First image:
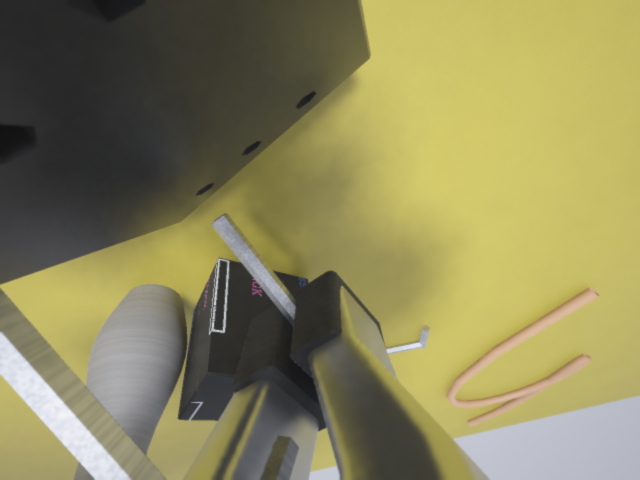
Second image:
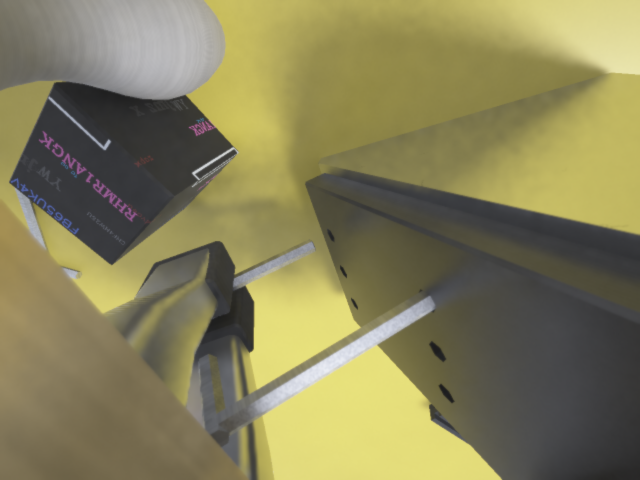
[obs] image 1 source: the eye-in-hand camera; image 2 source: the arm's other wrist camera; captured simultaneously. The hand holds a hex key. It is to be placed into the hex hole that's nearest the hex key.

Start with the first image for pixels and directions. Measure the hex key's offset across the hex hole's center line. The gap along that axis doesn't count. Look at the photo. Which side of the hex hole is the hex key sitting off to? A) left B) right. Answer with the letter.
A
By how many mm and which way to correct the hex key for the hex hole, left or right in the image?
1.3 mm right
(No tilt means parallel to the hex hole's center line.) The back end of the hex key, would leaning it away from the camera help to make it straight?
No
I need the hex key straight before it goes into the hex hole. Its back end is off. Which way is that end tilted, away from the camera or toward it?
Away from the camera.
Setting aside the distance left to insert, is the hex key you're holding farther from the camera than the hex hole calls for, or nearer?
Nearer
